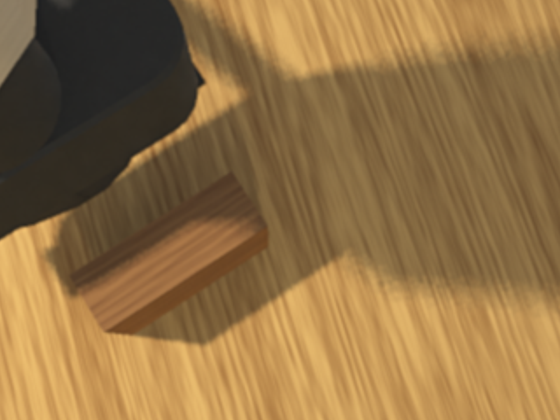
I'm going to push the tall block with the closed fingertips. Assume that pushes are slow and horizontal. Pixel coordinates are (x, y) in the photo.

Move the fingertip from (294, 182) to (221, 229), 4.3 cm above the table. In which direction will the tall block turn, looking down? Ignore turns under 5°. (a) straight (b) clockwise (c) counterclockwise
a

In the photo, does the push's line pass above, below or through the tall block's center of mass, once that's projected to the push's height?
Through it
